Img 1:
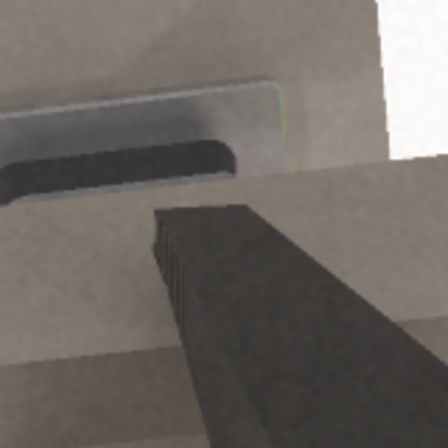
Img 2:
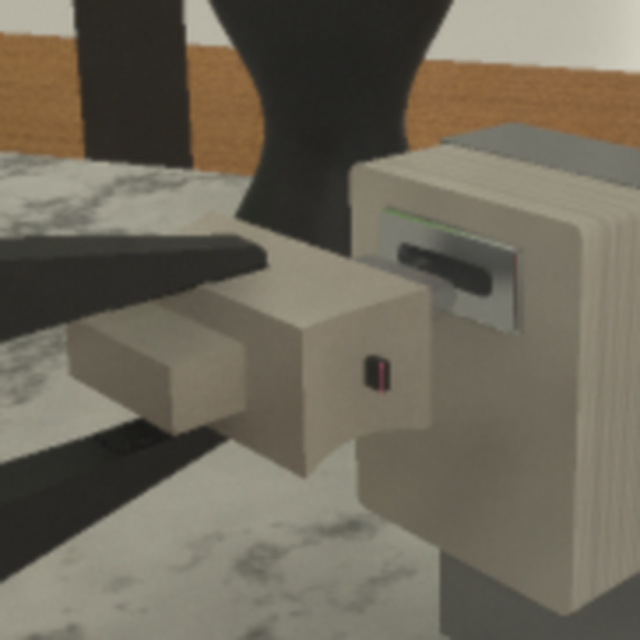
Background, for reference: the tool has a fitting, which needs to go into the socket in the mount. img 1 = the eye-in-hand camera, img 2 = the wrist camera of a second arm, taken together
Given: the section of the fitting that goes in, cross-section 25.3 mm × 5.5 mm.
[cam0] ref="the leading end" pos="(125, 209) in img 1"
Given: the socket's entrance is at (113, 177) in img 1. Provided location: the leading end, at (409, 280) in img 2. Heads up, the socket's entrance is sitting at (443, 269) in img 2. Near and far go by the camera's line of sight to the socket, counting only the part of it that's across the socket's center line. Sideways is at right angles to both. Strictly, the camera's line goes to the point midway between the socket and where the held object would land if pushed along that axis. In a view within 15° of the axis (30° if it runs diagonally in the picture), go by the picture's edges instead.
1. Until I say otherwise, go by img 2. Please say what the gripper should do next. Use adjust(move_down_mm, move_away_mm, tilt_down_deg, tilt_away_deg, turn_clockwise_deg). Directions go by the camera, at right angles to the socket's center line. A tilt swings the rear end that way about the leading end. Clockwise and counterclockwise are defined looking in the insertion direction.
adjust(-0.1, 0.0, 0, 0, 0)
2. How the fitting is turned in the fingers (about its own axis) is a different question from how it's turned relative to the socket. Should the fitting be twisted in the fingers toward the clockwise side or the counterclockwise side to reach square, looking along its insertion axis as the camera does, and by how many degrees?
the clockwise side, 4 degrees
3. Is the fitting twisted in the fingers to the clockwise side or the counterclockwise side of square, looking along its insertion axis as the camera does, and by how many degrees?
the counterclockwise side, 4 degrees
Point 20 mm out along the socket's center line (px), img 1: (144, 262)
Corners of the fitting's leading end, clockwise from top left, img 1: (2, 198), (243, 169), (249, 219), (8, 247)
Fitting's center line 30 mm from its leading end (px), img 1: (183, 367)
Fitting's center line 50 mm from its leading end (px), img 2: (173, 354)
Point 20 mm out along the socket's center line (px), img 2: (361, 295)
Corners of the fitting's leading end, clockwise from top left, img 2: (366, 252), (455, 282), (455, 310), (367, 278)
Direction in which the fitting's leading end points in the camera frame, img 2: [0.71, -0.19, 0.68]
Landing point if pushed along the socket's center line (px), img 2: (443, 270)
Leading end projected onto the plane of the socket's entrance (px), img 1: (113, 176)
